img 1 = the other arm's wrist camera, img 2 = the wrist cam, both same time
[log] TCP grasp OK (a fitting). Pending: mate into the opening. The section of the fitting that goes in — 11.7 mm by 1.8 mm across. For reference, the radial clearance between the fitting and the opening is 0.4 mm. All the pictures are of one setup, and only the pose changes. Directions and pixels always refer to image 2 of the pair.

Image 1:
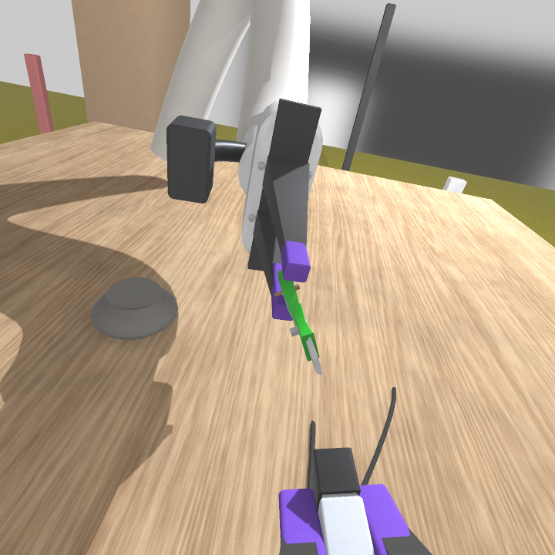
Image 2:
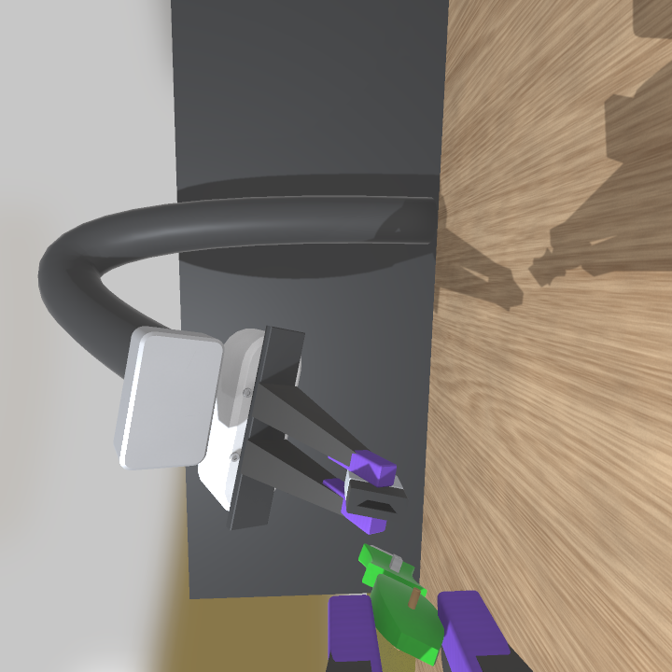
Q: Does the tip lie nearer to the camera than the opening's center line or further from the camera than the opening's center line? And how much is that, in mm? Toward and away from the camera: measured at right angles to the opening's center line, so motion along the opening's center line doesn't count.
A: Further, 0.4 mm

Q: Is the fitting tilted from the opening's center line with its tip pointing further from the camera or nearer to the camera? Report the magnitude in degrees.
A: Further, 11°

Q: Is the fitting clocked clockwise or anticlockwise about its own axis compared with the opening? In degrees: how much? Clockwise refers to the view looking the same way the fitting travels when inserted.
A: Clockwise, 13°

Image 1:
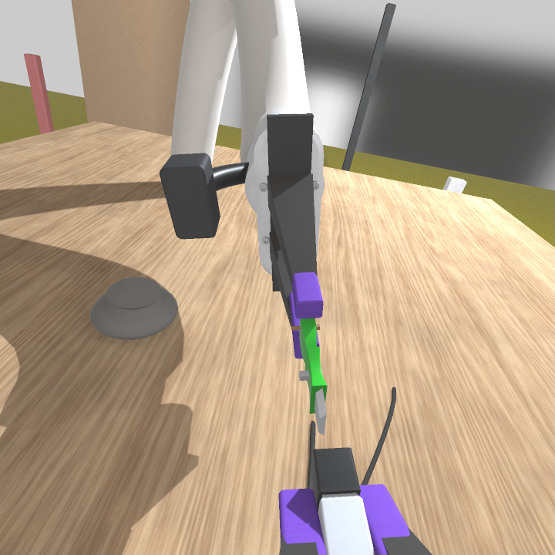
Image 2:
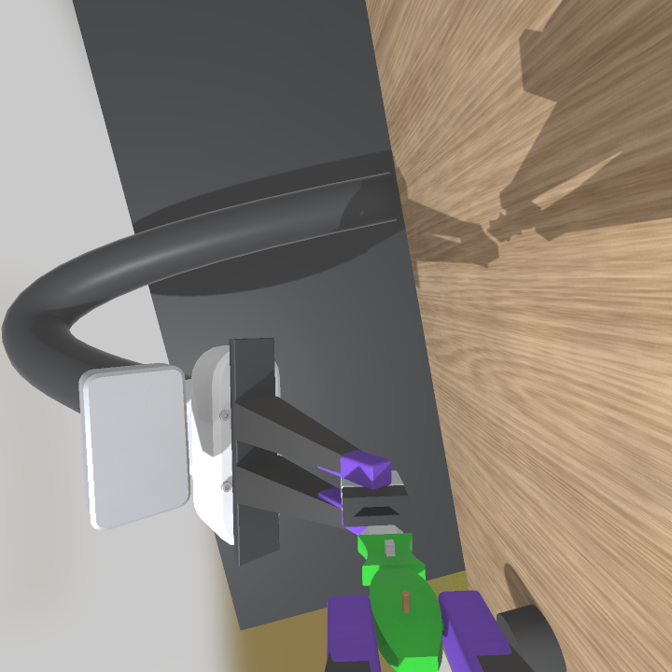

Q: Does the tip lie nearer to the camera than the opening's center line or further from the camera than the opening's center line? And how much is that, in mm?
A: 0.0 mm

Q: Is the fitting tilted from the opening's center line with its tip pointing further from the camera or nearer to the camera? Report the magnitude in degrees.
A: 0°

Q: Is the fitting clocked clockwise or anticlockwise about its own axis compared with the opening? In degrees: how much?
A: 0°

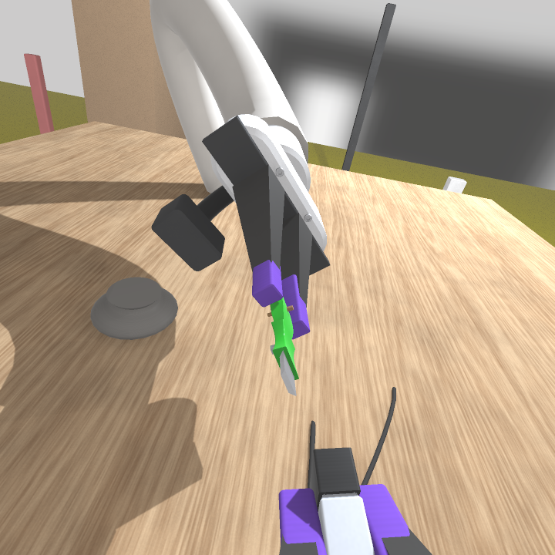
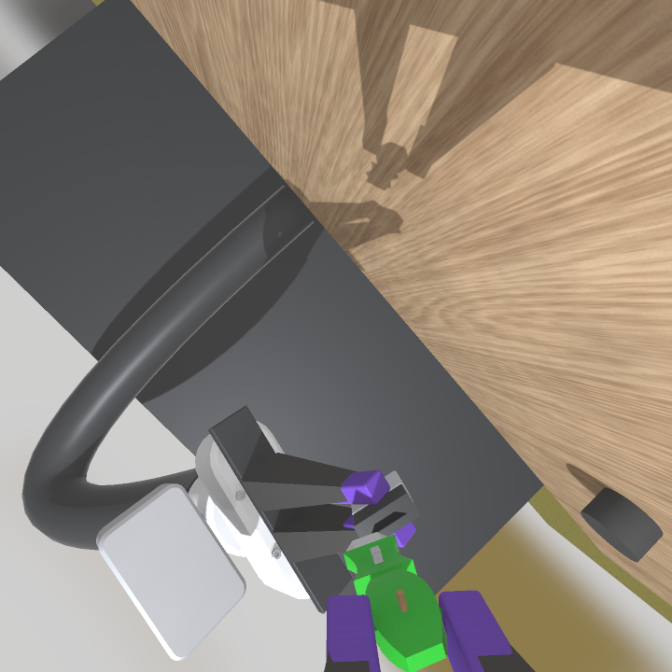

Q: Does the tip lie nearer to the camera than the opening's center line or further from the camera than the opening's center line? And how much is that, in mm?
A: Nearer, 6.6 mm

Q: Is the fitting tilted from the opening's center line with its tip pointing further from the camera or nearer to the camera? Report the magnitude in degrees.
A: Further, 3°

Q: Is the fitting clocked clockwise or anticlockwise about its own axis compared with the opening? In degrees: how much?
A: Clockwise, 17°

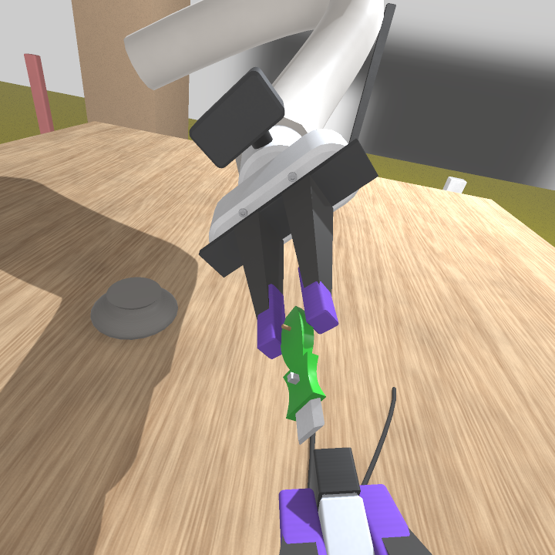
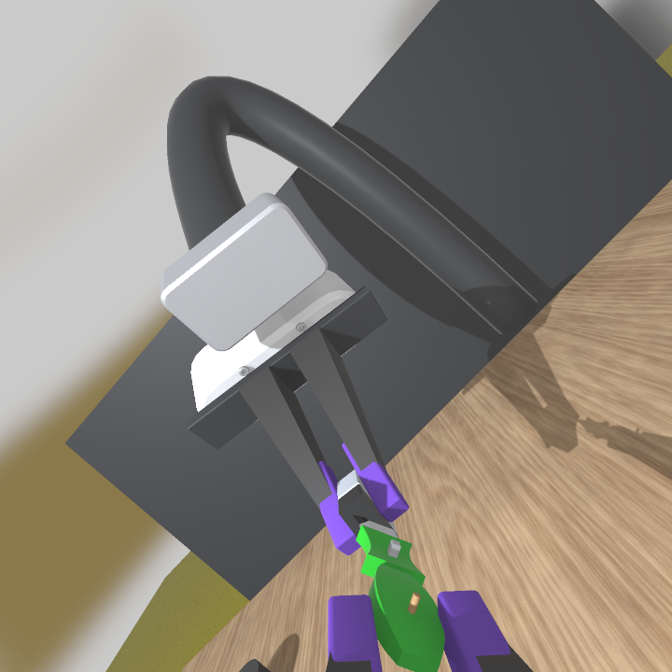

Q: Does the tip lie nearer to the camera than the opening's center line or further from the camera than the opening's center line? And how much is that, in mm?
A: Nearer, 3.8 mm

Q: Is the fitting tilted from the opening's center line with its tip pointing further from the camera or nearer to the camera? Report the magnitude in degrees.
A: 0°

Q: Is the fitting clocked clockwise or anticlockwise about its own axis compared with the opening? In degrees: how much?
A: Anticlockwise, 32°
